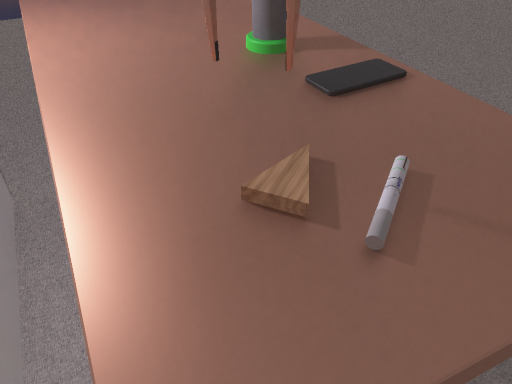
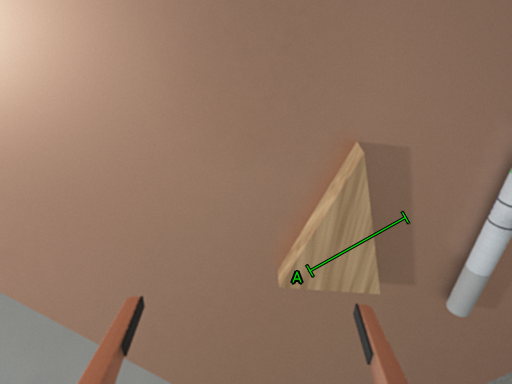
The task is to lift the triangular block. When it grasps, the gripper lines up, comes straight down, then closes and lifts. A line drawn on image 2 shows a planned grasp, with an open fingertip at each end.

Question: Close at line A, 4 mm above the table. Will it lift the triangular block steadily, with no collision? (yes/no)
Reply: no
